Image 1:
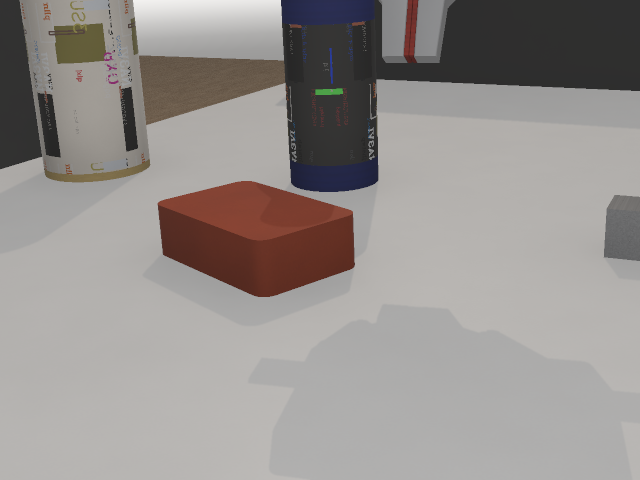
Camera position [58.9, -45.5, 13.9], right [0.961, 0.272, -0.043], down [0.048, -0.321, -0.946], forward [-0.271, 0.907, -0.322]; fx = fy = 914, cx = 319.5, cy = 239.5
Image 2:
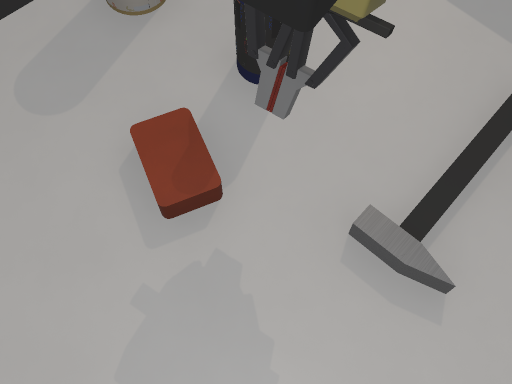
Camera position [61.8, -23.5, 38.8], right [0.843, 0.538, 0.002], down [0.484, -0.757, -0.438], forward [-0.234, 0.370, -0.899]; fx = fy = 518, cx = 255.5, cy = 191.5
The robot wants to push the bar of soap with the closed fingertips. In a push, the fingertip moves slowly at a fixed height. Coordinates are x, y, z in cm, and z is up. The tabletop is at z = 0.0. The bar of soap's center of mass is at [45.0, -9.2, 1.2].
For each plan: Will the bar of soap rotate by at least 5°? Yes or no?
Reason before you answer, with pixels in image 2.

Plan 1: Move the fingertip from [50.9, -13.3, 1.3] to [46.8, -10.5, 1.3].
Center of mass: [176, 162]
Path: [206, 236] to [185, 183]
The line of the push goes through the center of mass.
That leaves almost no lever to turn it.
Answer: No
